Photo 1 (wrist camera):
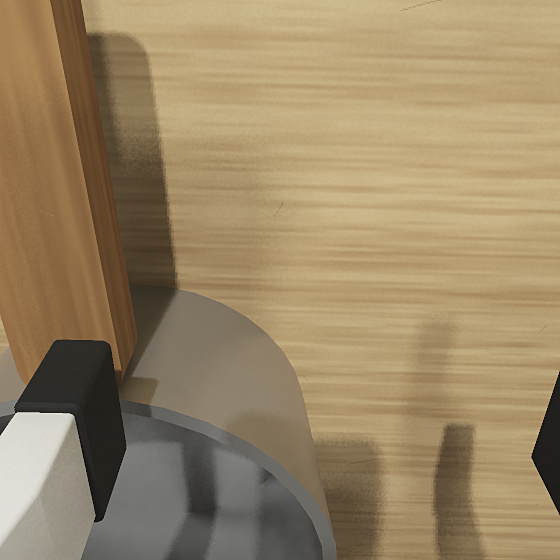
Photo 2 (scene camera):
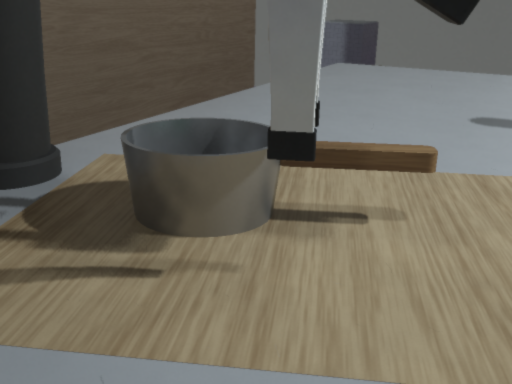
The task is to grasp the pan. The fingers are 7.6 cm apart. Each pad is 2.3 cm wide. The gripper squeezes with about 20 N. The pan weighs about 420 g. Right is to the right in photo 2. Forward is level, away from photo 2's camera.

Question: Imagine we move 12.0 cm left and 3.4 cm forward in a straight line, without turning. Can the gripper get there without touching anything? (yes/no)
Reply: yes
